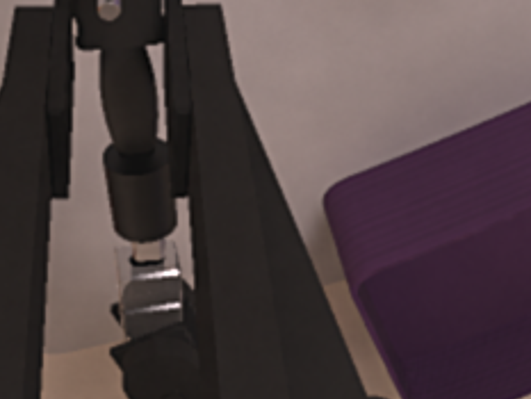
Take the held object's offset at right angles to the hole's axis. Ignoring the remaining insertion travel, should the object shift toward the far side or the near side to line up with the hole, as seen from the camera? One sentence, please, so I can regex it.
It should shift toward the far side.
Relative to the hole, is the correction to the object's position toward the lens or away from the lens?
Away from the lens
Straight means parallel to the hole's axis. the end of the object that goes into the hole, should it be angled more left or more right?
left
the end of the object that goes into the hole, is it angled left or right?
right
